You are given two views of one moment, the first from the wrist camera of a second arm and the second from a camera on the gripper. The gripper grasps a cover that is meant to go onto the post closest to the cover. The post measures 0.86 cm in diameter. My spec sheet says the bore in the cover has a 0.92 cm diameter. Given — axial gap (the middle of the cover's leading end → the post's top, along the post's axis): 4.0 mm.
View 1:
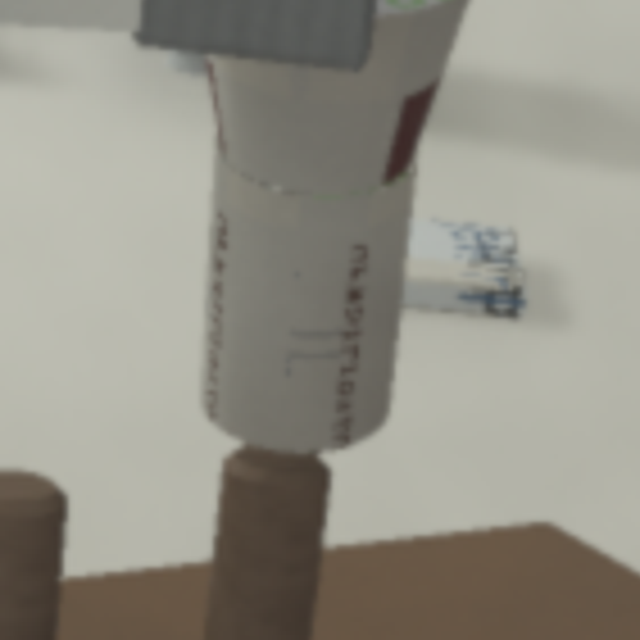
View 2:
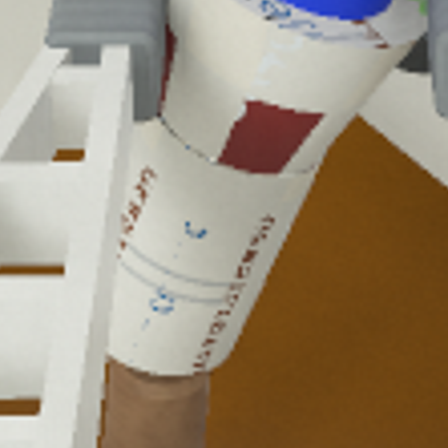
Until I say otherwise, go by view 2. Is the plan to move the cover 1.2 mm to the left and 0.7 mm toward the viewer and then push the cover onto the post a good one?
No. That move goes the wrong way. Swing the cover's top 15° to the left, pivoting on its bottom. Move the cover 1.2 mm to the right and 0.7 mm toward the viewer. Then push it straight on.
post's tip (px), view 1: (278, 457)
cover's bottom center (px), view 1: (294, 403)
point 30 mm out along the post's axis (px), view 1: (325, 57)
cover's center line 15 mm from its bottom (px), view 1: (310, 226)
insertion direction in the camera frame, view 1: [-0.08, 0.87, 0.49]
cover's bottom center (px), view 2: (151, 312)
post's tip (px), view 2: (161, 356)
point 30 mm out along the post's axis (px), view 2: (189, 54)
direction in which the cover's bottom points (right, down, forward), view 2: [-0.37, 0.81, 0.46]
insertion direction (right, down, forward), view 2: [-0.11, 0.87, 0.48]
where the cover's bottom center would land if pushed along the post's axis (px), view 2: (147, 349)
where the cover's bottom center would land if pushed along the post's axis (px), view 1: (288, 453)
